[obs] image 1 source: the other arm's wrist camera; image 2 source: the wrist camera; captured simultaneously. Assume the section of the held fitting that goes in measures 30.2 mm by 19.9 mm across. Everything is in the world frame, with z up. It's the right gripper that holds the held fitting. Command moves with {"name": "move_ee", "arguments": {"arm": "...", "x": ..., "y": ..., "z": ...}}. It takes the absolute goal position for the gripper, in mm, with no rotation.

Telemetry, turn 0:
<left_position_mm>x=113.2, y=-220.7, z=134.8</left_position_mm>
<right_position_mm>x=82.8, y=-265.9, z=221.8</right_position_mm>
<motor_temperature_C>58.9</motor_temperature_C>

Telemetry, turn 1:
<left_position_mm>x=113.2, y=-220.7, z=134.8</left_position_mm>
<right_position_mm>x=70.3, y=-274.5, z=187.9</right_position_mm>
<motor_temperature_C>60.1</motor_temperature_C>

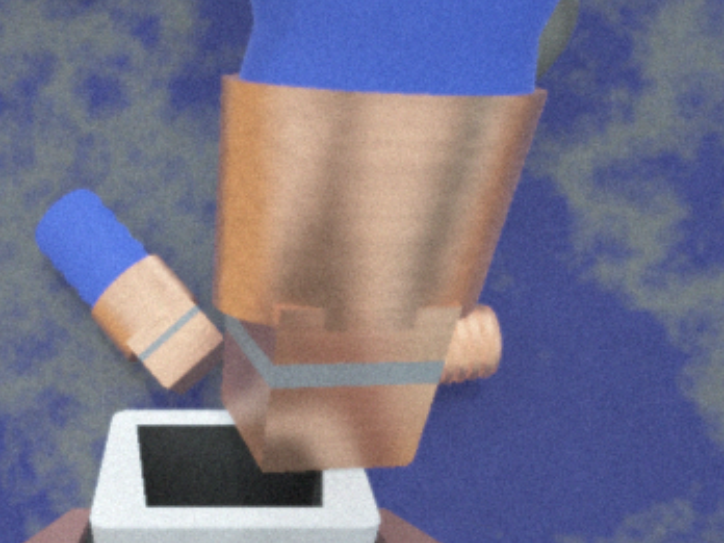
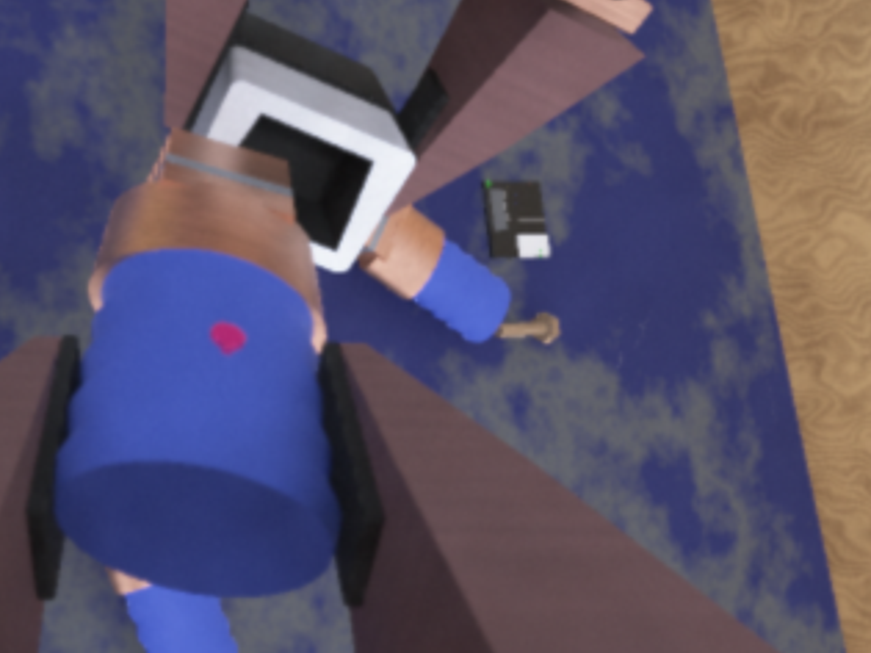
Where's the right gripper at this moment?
x=70.3, y=-274.5, z=187.9
